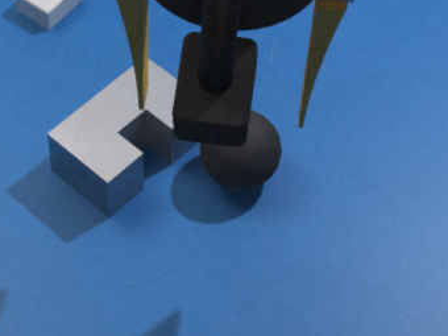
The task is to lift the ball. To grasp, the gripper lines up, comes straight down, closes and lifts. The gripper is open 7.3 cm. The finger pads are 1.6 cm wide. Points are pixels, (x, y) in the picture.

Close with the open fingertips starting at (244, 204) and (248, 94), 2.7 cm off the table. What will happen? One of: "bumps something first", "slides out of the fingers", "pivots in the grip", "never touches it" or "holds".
holds
